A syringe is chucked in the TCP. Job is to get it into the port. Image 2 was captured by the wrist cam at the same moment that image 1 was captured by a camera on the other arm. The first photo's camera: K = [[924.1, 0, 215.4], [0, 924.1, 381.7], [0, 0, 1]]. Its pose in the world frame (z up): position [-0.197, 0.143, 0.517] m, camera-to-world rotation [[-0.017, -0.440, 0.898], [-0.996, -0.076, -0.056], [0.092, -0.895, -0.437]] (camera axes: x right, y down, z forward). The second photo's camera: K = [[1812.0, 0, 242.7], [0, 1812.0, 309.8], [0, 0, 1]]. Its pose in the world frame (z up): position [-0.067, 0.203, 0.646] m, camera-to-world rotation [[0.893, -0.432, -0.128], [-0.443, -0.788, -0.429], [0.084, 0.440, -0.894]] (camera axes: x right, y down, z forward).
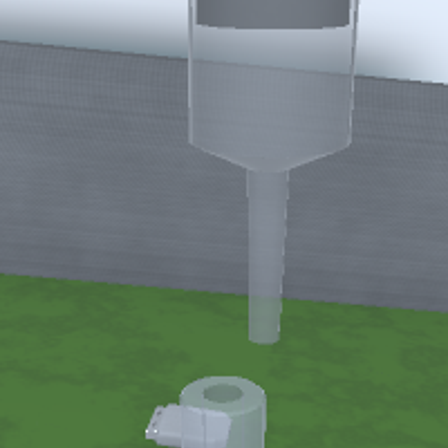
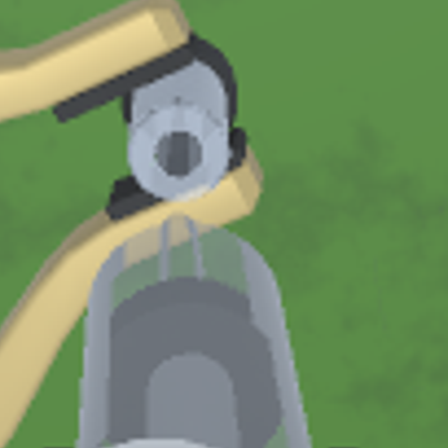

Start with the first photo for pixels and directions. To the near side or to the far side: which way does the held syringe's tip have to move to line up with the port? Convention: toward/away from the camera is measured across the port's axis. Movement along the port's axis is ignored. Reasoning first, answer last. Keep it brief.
The first photo: tip at (263, 338), port at (222, 393)
The second photo: tip at (178, 230), port at (178, 154)
Let g be the gap along the axis, d the offset away from the first photo's camera, and s the offset to the right in the first photo
s ≈ 5.1 mm
In the first photo it looks 6.7 mm out along the axis: 0.89 g + 0.46 d - 0.01 s = 6.7
In the second photo it looks 0.1 mm across the axis (right is positive): 0.9 d + 0.43 s = 0.1
Solving: g = 8.8 mm, d = -2.3 mm
Final answer: far side

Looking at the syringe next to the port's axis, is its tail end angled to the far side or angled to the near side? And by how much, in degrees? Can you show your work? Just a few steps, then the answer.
Tip at (263, 338)
30 mm back along its center line: (270, 82)
If it were straight, that would be at (267, 83)
The difference has a component of 1.0 px to the far side
At about 1.5 px/mm, that's 1.0 / 1.5 = 0.7 mm
Its tail end leans asin(0.7 / 30) = 1° that way, so its tip points to the near side
Final answer: far side, 1°
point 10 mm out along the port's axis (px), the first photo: (222, 321)
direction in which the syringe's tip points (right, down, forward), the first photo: [0.00, 0.90, 0.43]
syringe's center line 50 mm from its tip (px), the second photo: (192, 434)
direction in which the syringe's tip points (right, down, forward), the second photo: [-0.05, -0.36, 0.93]
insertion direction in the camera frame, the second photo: [-0.03, -0.36, 0.93]
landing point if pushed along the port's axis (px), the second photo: (179, 204)
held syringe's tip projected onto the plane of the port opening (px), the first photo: (262, 402)
